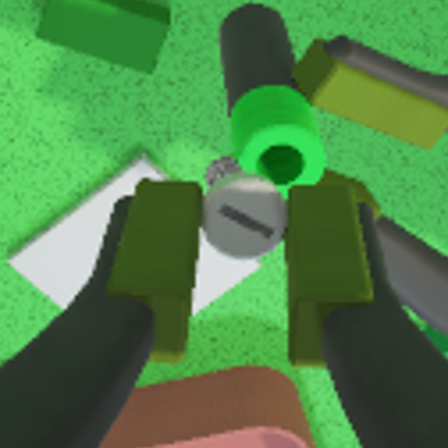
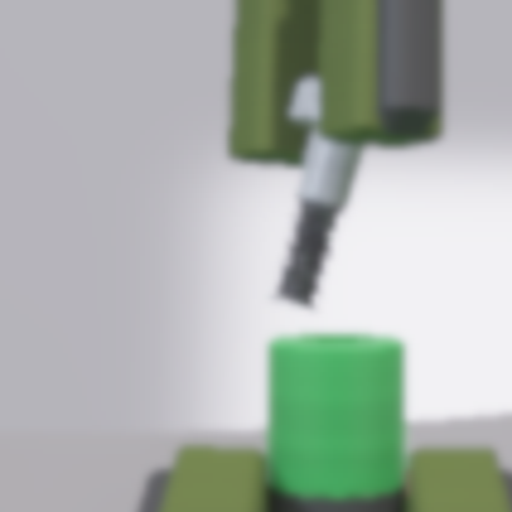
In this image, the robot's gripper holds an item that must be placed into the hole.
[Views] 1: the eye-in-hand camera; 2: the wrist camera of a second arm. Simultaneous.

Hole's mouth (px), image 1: (280,165)
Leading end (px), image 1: (224,174)
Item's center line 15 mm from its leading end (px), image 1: (240,209)
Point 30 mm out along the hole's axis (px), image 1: (310,305)
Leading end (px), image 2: (293,305)
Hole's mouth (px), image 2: (337,337)
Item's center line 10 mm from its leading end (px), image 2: (323,197)
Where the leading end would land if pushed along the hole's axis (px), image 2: (292,329)
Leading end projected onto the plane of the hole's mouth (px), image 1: (223,166)
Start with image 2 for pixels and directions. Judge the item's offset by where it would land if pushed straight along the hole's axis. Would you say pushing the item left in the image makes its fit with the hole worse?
Yes
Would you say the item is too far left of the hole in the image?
Yes
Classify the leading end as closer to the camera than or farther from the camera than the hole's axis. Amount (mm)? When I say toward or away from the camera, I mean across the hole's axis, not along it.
Farther, 6.2 mm
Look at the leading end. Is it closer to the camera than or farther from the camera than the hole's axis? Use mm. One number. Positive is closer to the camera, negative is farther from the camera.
-6.2
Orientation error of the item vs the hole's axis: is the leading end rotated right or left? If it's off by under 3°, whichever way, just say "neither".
Left
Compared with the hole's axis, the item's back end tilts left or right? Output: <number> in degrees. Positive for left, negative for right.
-15
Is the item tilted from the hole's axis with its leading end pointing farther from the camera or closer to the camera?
Closer
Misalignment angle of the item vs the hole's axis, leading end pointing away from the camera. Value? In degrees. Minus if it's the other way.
-5
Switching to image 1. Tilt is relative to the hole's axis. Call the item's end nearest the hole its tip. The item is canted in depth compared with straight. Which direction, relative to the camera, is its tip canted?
Away from the camera
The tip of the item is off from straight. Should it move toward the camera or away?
toward
